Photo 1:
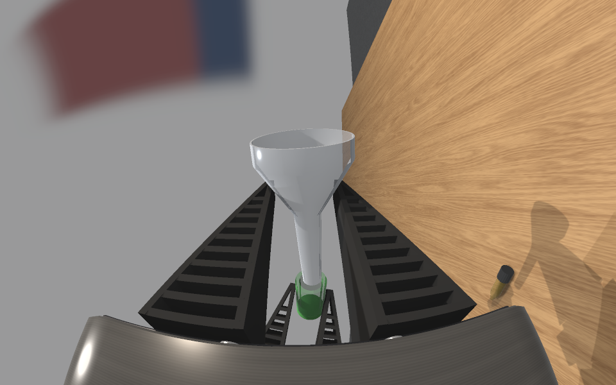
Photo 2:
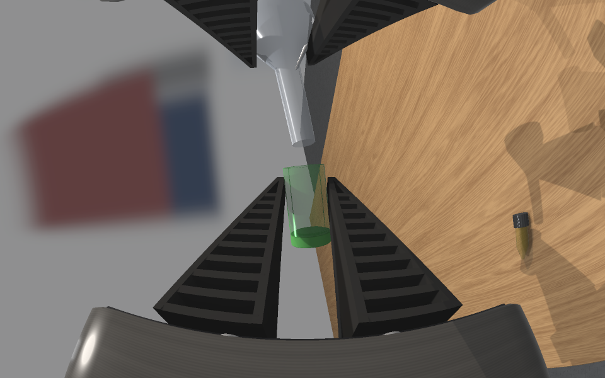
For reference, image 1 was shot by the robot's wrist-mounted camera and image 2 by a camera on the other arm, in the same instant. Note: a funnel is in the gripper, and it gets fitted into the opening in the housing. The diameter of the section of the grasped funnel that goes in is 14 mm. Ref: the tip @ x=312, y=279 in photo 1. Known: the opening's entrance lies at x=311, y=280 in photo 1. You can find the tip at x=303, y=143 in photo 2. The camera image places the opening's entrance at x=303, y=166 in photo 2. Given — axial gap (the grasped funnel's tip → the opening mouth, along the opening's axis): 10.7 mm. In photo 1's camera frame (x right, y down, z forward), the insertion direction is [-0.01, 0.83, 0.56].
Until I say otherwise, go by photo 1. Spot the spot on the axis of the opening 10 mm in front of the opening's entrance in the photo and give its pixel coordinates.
x=311, y=271

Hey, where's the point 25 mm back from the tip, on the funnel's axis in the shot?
x=309, y=246

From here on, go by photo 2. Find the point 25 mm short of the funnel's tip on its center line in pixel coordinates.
x=294, y=98

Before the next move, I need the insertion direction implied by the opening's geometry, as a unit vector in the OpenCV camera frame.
[0.11, 0.99, 0.05]

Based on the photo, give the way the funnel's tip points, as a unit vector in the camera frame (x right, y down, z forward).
[0.20, 0.97, -0.12]

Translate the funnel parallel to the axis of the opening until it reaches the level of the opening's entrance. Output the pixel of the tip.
x=306, y=165

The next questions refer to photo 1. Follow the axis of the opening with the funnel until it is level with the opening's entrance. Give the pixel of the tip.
x=311, y=288

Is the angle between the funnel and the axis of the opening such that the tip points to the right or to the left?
right

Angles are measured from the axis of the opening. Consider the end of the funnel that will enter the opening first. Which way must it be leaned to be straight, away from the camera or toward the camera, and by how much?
Away from the camera, 10°

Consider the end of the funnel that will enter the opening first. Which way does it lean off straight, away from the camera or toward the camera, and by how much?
Toward the camera, 10°

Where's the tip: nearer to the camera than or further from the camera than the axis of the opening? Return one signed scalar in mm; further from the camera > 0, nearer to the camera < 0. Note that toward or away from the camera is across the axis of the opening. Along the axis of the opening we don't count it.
-6.1

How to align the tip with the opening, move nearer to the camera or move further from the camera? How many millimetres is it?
6.1 mm further

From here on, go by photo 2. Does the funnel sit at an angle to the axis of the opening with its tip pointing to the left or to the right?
right
